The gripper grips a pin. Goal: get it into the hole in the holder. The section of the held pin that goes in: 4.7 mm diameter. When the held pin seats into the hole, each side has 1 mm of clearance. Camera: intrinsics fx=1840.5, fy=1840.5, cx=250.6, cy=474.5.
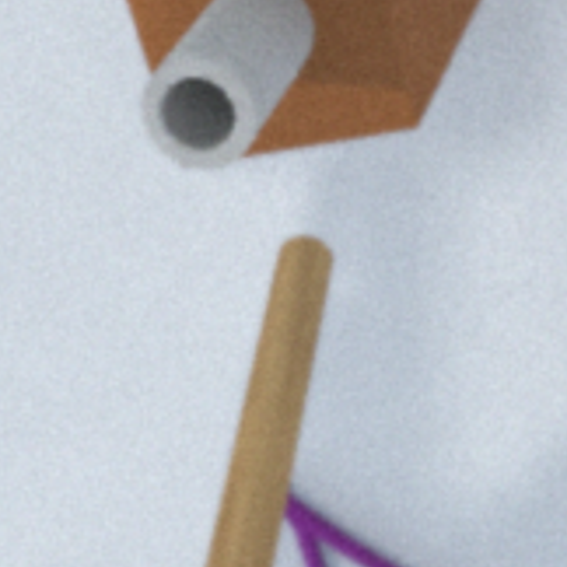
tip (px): (305, 258)
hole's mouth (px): (197, 115)
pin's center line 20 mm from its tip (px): (272, 413)
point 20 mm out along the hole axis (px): (121, 217)
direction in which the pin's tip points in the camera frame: [0.15, -0.67, 0.73]
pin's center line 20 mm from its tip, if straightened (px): (240, 380)
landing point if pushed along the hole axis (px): (325, 220)
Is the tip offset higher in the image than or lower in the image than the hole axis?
lower
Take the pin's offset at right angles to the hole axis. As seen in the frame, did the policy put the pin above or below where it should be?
Below
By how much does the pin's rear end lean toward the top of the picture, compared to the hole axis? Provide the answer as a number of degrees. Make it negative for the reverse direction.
-8
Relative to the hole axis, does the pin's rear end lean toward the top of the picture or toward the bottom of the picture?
down
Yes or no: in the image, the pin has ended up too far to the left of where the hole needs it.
No
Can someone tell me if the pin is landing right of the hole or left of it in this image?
It's landing right of it.
